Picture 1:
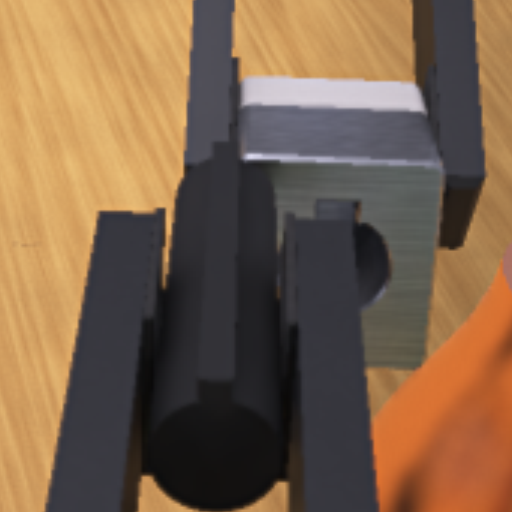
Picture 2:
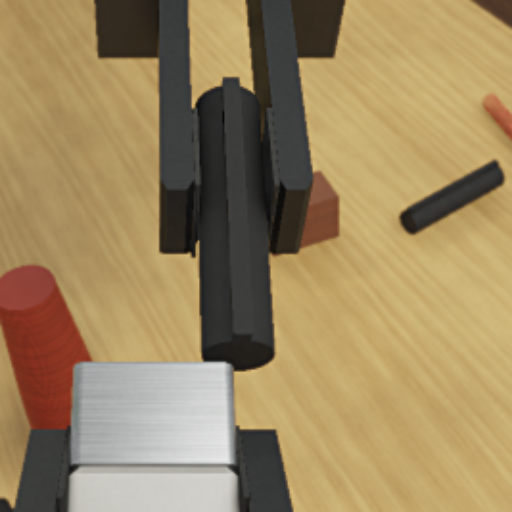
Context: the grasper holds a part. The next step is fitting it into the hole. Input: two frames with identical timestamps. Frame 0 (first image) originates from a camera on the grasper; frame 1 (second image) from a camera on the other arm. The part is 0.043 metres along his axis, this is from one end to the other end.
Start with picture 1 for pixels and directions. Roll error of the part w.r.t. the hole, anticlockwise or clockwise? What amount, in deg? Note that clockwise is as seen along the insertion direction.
1° anticlockwise

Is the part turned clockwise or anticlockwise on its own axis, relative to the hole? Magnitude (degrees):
1° anticlockwise

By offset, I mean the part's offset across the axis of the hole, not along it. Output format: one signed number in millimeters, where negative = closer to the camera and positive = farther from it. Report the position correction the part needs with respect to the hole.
9.0

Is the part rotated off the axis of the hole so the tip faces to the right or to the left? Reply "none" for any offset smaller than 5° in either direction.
none
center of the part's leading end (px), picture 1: [225, 201]
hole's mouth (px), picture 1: [333, 267]
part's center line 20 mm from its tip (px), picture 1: [221, 300]
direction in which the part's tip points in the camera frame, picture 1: [0.03, -0.36, 0.93]
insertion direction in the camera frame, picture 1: [0.03, -0.36, 0.93]
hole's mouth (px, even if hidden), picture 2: [153, 397]
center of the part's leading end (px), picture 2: [238, 356]
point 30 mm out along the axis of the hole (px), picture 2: [153, 218]
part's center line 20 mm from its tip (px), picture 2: [232, 230]
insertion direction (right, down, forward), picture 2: [0.00, 0.89, -0.45]
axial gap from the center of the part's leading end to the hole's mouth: 2.4 mm
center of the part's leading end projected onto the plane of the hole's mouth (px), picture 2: [238, 373]
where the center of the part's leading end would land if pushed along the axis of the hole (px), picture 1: [226, 191]
